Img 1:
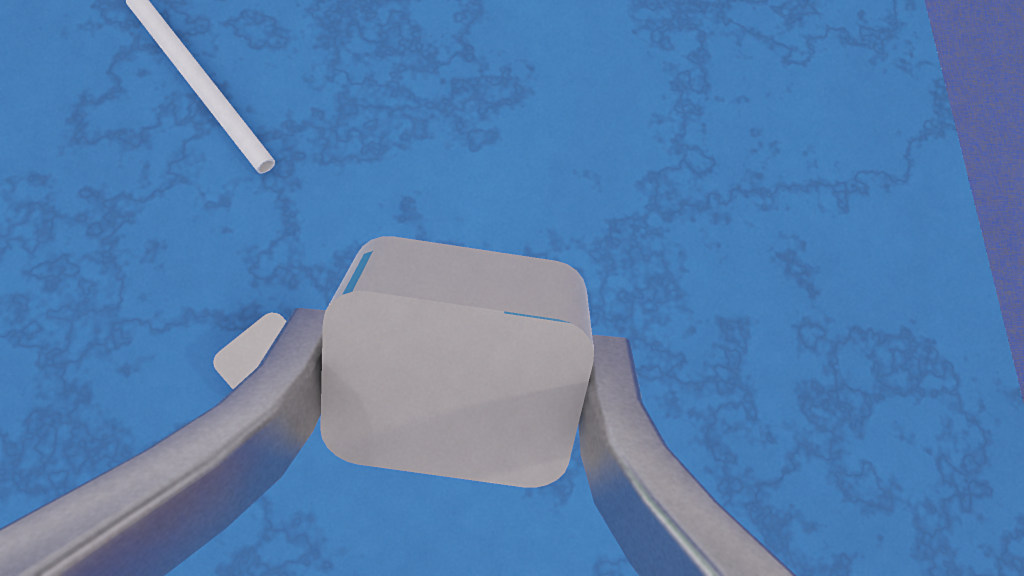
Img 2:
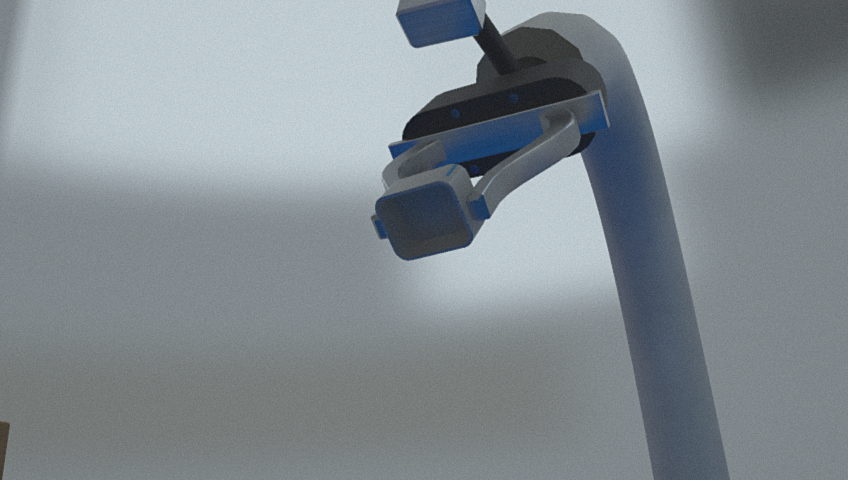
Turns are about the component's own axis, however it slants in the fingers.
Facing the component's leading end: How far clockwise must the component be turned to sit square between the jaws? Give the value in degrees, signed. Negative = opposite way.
4

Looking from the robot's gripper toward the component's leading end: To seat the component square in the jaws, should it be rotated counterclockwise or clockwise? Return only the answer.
counterclockwise

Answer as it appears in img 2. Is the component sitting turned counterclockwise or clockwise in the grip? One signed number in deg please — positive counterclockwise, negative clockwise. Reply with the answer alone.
4

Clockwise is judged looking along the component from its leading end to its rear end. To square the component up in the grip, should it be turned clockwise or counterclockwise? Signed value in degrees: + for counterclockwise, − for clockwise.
-4
